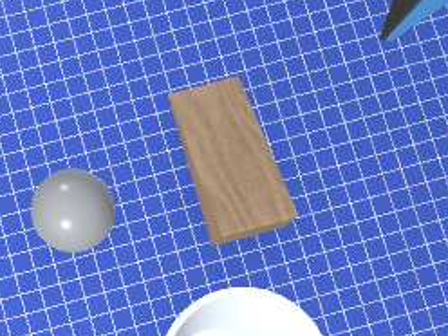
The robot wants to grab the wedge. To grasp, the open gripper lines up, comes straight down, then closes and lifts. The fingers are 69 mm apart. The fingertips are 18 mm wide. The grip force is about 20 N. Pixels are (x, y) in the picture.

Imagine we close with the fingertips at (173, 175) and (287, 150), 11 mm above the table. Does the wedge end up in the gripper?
Yes.
